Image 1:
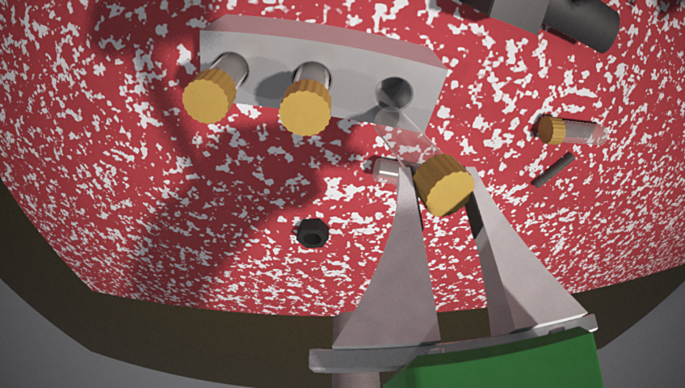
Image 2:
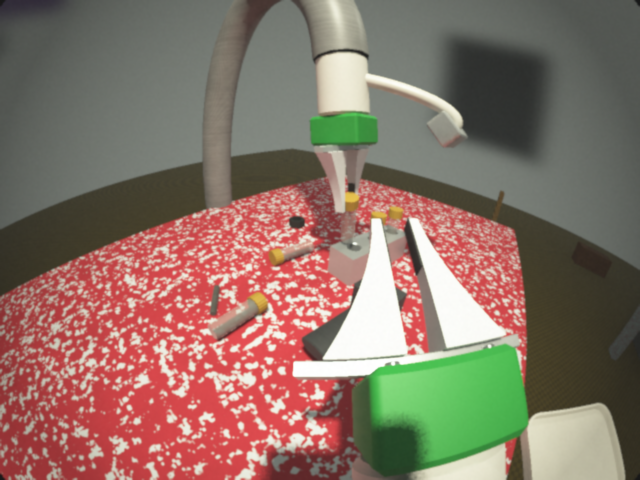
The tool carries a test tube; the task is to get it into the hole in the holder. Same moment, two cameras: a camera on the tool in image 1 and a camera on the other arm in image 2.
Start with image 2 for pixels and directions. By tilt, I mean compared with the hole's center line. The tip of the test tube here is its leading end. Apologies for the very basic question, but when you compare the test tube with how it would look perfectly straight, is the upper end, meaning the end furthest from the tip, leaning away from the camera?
No

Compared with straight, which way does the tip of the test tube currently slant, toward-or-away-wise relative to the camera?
Away from the camera

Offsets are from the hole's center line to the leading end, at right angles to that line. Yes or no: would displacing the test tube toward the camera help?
Yes

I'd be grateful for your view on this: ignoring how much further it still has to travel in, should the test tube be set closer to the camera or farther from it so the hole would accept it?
closer

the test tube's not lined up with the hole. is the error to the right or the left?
to the left

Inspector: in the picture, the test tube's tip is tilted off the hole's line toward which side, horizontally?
Right
